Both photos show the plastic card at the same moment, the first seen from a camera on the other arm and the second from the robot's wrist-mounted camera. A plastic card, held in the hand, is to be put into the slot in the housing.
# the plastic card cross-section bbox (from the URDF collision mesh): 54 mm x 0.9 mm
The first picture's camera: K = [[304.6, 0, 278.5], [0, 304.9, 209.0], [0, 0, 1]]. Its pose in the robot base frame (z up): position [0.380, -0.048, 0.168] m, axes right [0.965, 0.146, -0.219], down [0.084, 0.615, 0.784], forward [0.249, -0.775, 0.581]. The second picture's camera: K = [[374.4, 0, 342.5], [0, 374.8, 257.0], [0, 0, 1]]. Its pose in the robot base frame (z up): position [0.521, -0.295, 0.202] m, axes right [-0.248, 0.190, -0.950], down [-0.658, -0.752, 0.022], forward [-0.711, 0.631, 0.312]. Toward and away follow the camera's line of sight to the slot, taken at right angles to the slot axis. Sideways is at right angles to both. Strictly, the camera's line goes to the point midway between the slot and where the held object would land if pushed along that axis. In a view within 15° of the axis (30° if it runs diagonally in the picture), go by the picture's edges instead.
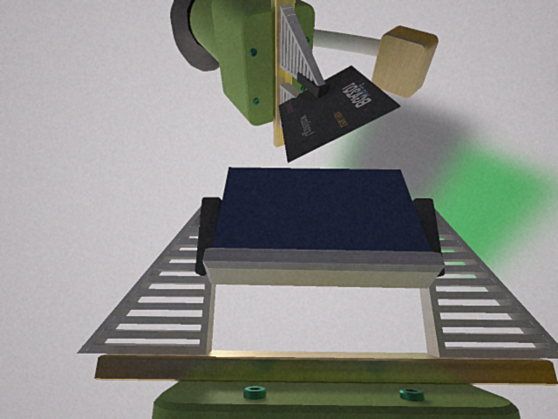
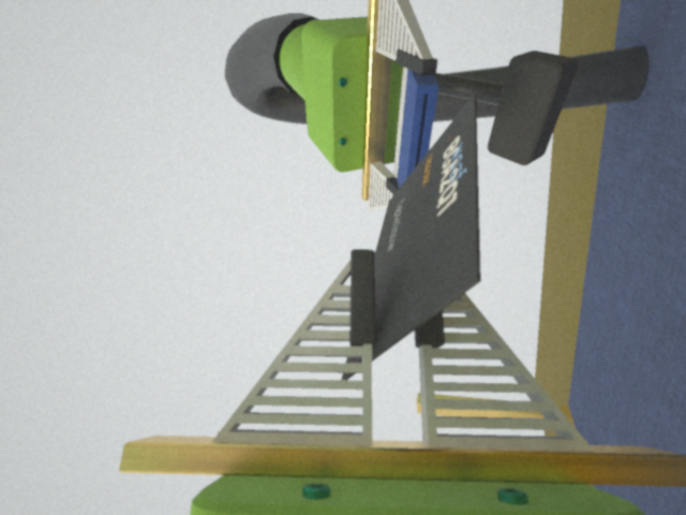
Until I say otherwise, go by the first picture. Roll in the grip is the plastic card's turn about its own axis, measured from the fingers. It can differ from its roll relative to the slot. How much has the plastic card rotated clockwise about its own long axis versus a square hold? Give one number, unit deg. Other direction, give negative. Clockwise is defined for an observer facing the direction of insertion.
27

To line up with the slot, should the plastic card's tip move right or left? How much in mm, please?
left, 13 mm

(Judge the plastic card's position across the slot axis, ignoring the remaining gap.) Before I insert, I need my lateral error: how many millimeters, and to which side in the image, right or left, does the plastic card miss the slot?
13 mm, right

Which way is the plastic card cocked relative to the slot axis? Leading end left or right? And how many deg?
right, 7 degrees

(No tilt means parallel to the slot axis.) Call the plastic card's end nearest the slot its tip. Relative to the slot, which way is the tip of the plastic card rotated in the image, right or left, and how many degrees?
Right, 7 degrees

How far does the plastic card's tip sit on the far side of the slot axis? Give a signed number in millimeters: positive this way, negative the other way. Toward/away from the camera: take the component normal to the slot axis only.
6

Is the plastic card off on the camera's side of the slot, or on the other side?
the other side

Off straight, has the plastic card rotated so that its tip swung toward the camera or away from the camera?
Toward the camera

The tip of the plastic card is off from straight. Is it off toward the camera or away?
toward

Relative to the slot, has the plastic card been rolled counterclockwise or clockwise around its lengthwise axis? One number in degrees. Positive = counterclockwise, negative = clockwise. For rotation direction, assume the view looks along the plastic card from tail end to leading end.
-28

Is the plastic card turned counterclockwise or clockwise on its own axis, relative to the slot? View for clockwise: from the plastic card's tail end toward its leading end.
clockwise

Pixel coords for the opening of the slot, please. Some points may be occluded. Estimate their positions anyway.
x=313, y=177

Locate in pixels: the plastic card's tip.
x=341, y=135

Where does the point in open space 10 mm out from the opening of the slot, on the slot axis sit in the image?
x=311, y=160

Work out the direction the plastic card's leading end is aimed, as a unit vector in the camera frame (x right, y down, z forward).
[0.05, 0.58, -0.81]

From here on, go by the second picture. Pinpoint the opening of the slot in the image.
x=418, y=155

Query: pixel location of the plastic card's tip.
x=426, y=154

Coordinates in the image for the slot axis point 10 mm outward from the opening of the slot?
x=421, y=164

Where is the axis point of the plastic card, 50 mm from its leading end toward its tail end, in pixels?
x=412, y=239

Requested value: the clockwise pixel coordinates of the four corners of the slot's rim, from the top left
x=424, y=96, x=428, y=96, x=413, y=203, x=410, y=203

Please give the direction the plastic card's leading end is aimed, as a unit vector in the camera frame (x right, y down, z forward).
[0.24, -0.68, 0.69]

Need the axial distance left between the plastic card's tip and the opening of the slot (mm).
31 mm

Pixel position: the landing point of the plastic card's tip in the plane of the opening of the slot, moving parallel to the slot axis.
x=416, y=124

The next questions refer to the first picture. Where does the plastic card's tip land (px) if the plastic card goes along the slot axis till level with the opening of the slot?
x=351, y=183

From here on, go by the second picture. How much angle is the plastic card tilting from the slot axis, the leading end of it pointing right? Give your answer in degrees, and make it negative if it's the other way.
13

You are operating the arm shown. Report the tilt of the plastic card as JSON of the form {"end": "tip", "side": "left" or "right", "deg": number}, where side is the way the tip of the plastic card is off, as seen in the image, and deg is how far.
{"end": "tip", "side": "right", "deg": 13}
